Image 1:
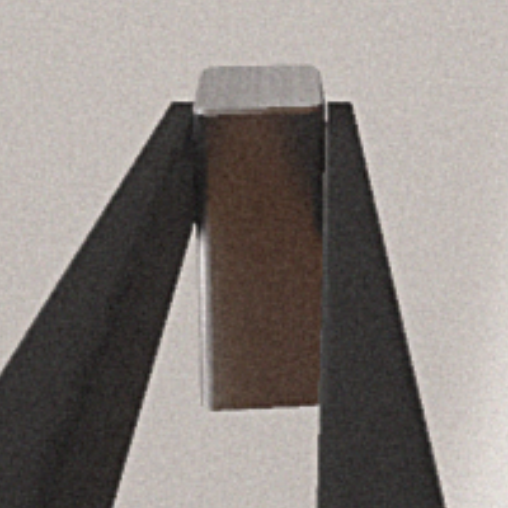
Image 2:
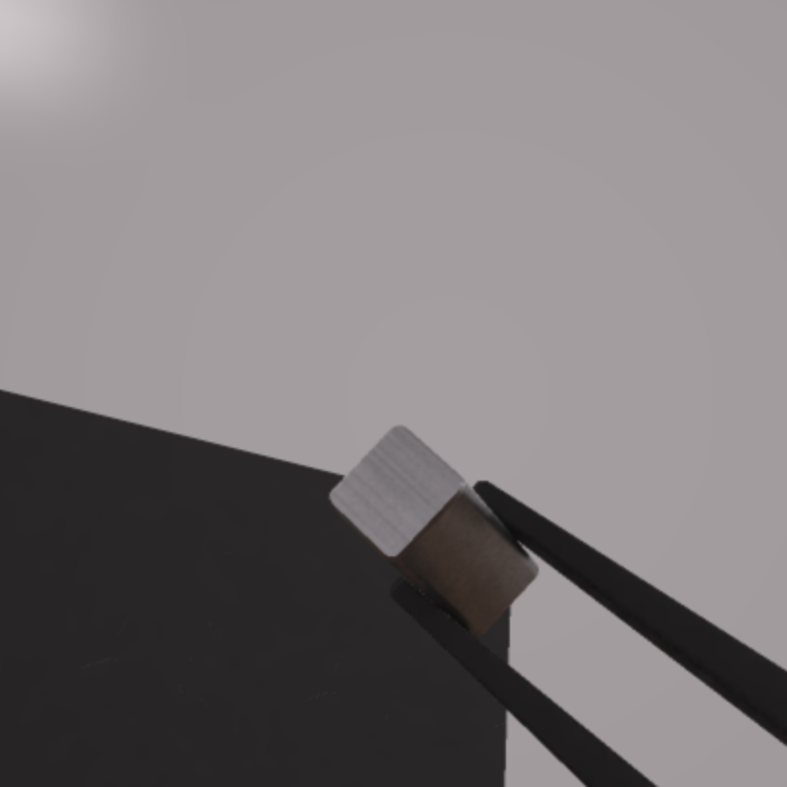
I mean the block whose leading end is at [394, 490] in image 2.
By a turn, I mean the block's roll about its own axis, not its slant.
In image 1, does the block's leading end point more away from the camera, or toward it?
away

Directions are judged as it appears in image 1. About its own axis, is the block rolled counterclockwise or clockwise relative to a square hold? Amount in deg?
4° counterclockwise

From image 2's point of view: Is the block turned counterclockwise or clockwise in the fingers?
clockwise
